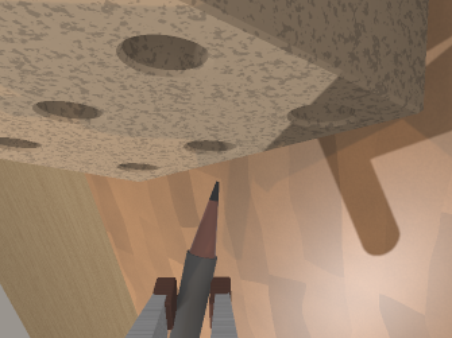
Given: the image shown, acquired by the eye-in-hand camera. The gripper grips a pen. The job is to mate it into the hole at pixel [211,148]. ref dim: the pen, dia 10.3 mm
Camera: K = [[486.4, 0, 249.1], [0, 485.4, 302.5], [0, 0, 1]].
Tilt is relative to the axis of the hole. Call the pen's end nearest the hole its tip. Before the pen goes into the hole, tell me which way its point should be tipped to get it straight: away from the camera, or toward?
Away
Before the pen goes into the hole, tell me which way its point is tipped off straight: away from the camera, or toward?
Toward
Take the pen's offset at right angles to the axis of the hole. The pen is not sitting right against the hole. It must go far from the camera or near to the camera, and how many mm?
Near to the camera, by 14.1 mm.
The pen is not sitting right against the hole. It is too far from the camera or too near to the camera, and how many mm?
Too far from the camera, by 14.1 mm.
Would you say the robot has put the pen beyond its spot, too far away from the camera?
Yes
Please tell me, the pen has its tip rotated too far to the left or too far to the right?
Too far to the right.
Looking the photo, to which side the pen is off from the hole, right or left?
Right
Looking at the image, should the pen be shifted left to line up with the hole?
Yes
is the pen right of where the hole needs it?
yes
